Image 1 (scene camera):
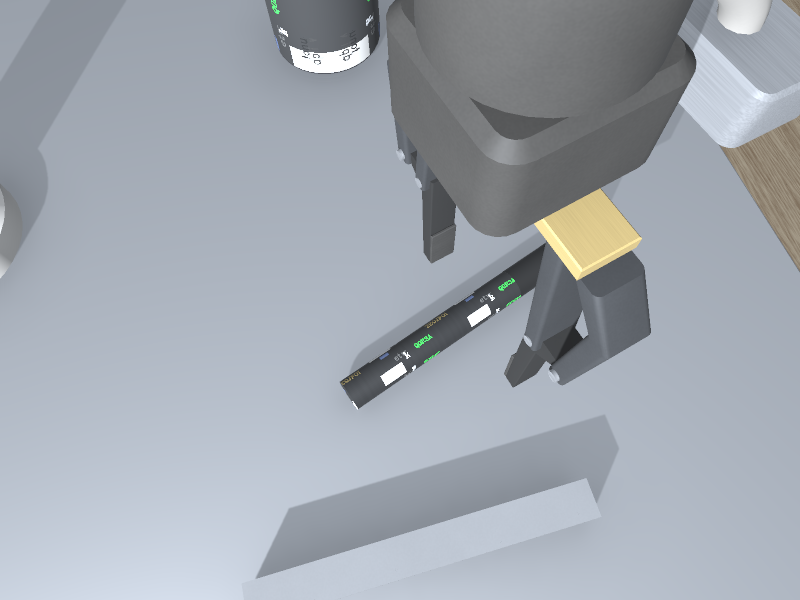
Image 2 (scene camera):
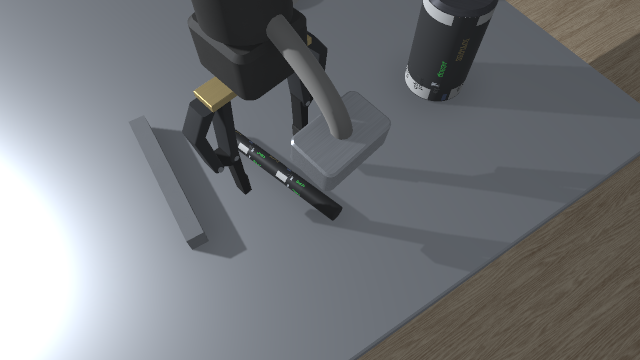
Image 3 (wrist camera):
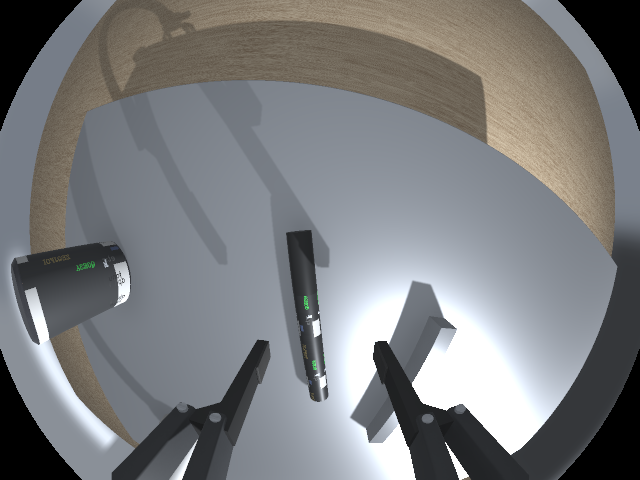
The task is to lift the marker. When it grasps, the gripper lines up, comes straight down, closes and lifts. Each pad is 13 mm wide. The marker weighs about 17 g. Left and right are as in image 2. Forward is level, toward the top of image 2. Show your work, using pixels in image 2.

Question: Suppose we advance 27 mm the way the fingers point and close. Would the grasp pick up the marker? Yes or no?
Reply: Open fingertips: (251, 199) and (299, 159)
Their height above the table: 7 mm
Way in: clear.
The fingers overlap it by 9 mm from their tips.
Width at the pads: 15 mm
Once gripped, the pads press on it head-on.
Weight: about 17 g
Center of mass: (282, 173), 0 mm horizontally from the middle of where it's gripped
The pads can hold that.
Answer: Yes
